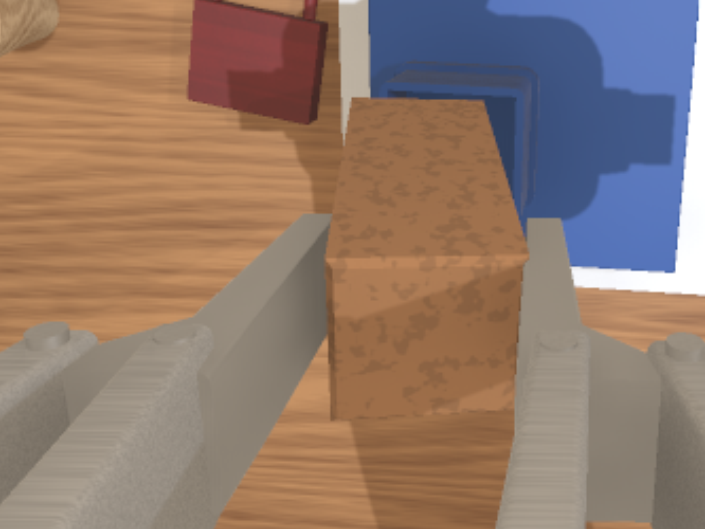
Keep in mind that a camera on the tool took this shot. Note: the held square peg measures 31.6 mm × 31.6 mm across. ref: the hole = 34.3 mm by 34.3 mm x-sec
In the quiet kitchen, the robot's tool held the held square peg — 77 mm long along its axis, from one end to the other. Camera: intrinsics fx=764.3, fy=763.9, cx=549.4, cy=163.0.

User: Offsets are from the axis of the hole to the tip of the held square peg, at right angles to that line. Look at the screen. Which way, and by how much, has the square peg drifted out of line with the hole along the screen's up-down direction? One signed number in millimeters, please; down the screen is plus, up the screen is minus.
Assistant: -3.3 mm

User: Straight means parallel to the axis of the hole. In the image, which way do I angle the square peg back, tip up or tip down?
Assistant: Tip down

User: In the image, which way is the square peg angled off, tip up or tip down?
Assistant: Tip up

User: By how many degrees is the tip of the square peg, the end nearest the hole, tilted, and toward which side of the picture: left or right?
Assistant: 14° to the left

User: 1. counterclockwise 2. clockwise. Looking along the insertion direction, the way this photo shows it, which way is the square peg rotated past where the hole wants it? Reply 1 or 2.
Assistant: 2

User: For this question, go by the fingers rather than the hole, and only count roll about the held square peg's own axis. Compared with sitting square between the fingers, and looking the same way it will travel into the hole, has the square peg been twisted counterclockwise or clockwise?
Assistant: clockwise

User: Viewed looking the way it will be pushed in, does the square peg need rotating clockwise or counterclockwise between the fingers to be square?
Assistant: counterclockwise
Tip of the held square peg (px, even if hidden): (417, 156)
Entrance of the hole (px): (451, 156)
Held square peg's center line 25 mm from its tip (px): (419, 200)
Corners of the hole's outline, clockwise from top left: (387, 90), (516, 96), (512, 219), (389, 212)
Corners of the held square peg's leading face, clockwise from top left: (357, 100), (477, 103), (472, 207), (358, 208)
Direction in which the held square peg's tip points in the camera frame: [-0.18, -0.41, 0.90]
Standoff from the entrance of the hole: 13.4 mm
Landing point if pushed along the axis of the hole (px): (428, 143)
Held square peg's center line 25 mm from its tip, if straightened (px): (391, 184)
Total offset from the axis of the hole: 6.9 mm
